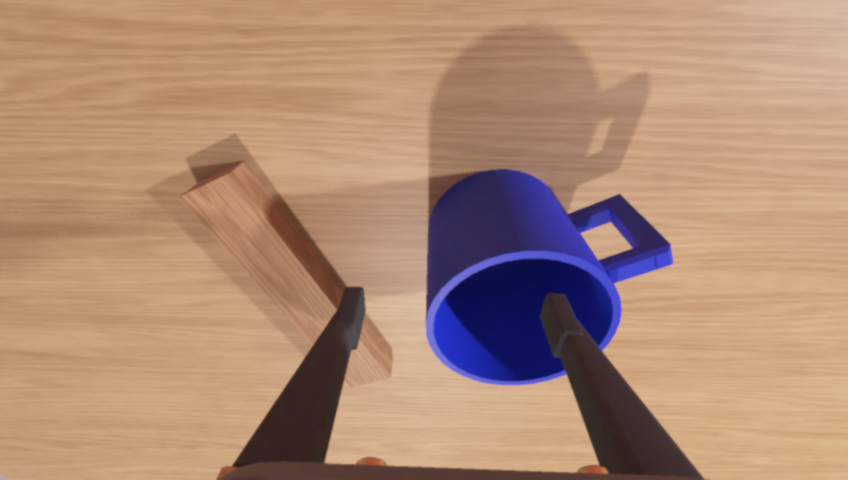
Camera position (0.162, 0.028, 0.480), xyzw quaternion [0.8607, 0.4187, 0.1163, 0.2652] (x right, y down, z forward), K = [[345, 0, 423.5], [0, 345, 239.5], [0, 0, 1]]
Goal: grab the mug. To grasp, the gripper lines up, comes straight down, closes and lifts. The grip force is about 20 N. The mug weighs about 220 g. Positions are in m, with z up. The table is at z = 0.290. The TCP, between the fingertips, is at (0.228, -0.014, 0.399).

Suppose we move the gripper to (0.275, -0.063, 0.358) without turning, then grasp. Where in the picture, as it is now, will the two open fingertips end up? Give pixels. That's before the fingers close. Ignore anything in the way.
(373, 337) and (481, 341)

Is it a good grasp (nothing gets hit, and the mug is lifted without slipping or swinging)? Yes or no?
Yes
